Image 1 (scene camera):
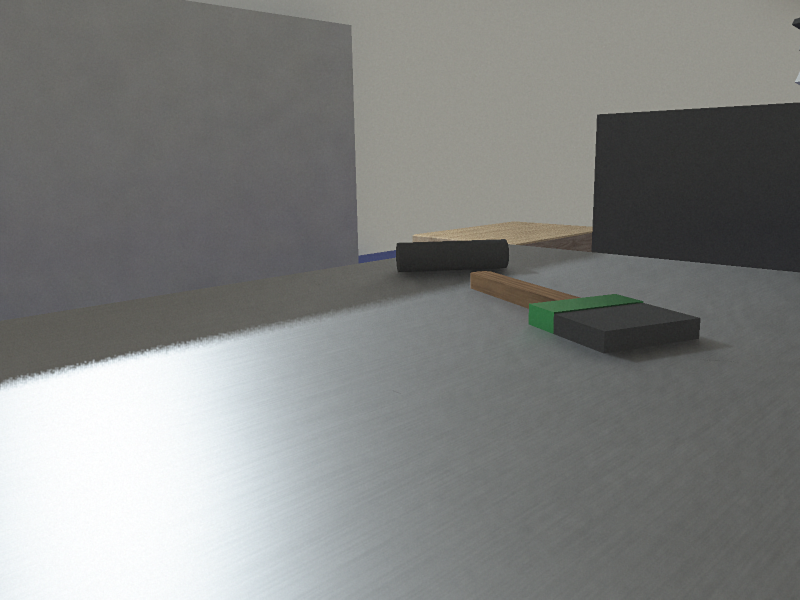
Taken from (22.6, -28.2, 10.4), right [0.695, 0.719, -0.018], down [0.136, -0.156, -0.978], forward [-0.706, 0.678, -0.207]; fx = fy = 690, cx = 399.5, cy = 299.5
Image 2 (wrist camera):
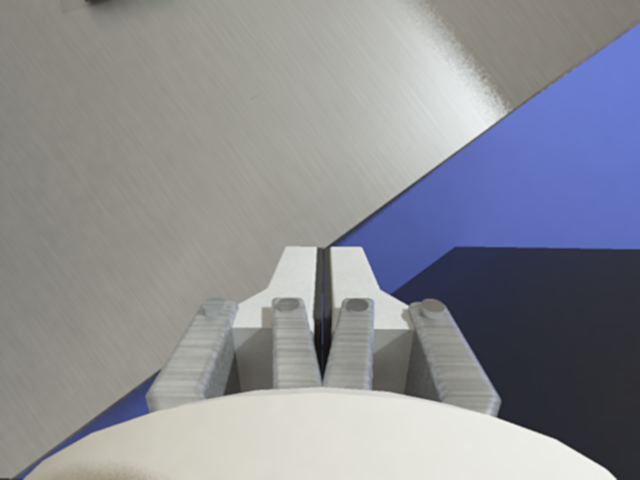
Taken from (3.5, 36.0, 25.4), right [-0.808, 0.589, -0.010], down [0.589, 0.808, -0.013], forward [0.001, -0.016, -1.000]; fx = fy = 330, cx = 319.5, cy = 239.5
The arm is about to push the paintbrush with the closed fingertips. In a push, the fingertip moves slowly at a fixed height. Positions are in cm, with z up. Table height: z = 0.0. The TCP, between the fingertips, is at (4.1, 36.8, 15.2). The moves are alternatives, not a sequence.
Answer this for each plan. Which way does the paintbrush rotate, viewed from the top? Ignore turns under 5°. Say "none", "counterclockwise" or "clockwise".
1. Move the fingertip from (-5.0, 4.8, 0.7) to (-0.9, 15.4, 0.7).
clockwise
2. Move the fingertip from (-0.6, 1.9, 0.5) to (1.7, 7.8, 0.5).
counterclockwise
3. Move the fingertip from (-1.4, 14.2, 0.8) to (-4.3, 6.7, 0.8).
counterclockwise
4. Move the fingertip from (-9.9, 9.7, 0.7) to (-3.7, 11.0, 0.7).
clockwise
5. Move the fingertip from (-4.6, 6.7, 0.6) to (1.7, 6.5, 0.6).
counterclockwise
